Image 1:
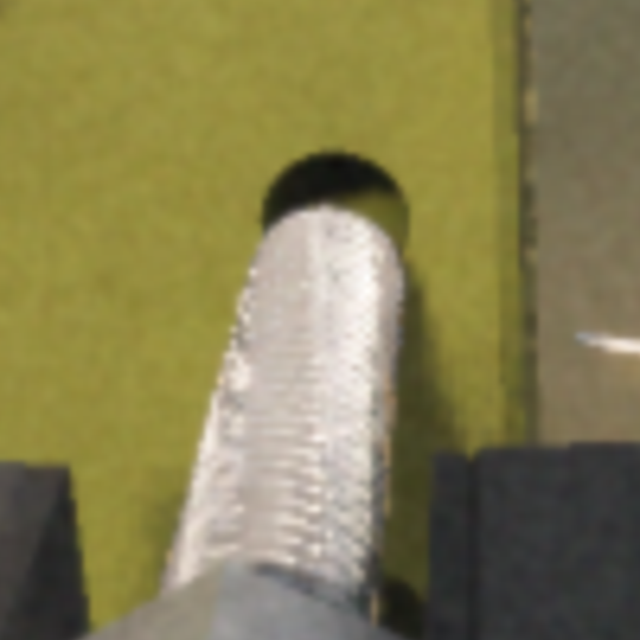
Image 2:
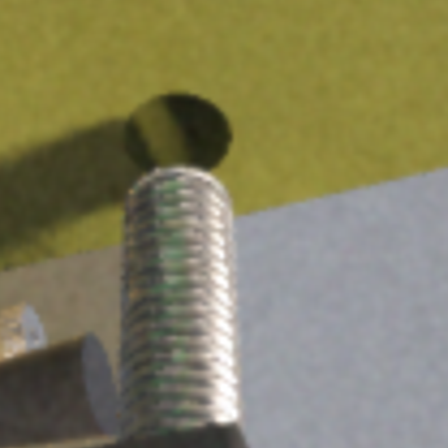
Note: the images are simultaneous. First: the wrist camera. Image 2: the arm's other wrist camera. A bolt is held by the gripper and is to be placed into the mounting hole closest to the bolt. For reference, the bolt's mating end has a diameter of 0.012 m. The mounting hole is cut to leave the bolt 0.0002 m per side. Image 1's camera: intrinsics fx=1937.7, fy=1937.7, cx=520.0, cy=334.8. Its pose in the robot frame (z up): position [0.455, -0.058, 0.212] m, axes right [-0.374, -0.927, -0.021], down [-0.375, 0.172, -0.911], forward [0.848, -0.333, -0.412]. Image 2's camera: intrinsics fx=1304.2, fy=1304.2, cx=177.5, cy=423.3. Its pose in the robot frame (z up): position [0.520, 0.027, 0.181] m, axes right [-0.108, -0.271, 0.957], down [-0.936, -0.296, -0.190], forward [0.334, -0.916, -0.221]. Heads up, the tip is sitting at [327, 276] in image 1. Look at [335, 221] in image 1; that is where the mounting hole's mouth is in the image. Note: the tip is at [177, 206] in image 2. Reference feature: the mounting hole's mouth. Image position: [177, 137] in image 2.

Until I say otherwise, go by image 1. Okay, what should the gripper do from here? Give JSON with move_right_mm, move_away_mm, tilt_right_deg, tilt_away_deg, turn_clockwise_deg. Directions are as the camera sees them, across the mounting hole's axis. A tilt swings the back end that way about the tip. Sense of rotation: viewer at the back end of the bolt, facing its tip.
{"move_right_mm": -0.1, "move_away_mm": 0.0, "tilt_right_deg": 0, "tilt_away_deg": 0, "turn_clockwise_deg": 0}
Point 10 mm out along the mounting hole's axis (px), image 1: [328, 267]
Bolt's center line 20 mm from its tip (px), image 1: [307, 389]
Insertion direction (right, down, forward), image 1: [-0.03, -0.41, 0.91]
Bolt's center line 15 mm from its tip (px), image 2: [178, 306]
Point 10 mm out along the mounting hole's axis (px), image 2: [178, 196]
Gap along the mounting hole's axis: 11.5 mm
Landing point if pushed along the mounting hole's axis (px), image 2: [177, 138]
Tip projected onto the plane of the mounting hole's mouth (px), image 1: [336, 222]
